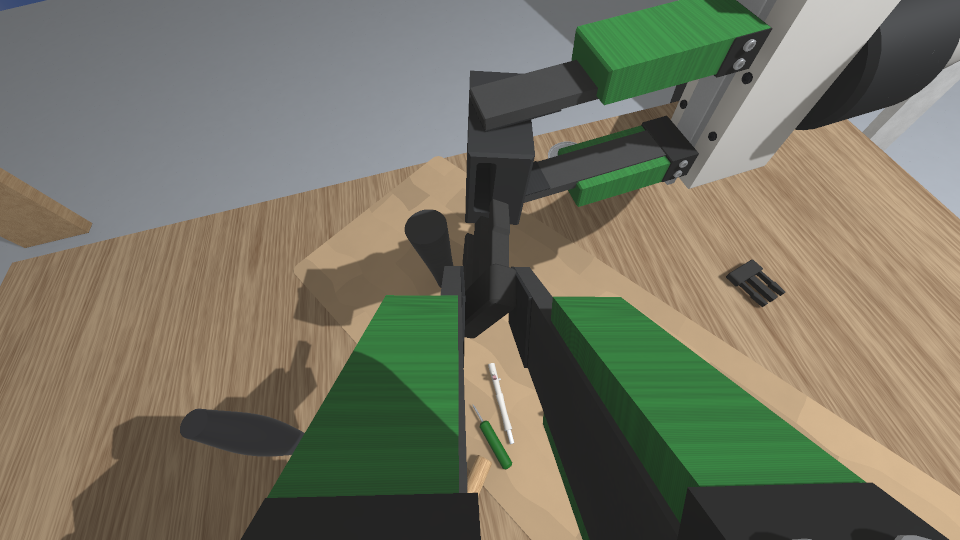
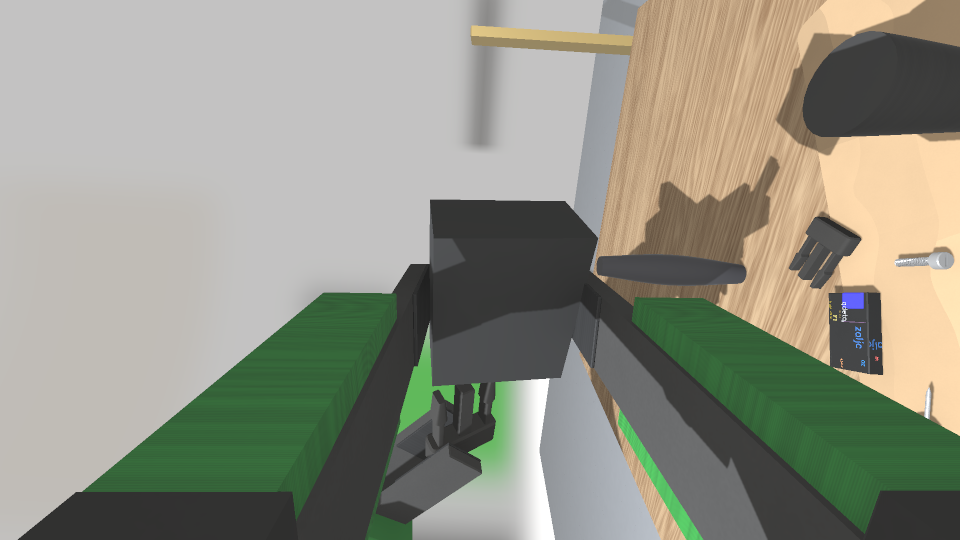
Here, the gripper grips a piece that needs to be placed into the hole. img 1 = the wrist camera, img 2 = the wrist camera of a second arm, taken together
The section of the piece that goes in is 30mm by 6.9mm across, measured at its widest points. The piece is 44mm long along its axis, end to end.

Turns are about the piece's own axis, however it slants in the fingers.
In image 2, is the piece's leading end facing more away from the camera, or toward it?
toward

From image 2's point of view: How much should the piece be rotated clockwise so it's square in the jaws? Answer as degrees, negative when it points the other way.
22

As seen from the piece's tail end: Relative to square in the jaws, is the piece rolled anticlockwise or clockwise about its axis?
clockwise

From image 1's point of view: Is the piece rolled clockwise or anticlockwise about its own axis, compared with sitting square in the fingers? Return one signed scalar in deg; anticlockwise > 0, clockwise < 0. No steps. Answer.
-22
